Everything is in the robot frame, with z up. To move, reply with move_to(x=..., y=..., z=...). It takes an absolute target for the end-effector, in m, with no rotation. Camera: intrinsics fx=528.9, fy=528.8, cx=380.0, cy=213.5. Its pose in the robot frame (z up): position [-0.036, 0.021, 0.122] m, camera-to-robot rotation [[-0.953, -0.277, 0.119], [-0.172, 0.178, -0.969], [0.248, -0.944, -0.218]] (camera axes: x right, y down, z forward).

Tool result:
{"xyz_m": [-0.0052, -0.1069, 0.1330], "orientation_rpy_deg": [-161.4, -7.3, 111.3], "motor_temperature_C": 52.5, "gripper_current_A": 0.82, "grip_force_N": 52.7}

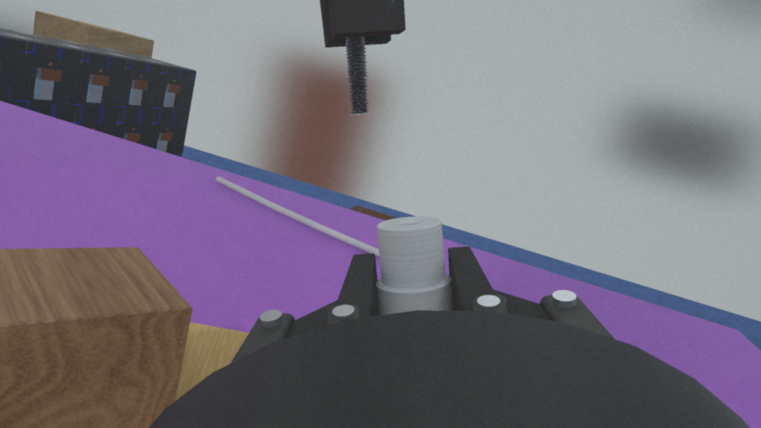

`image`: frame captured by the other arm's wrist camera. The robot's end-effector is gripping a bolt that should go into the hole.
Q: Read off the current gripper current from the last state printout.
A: 0.82 A
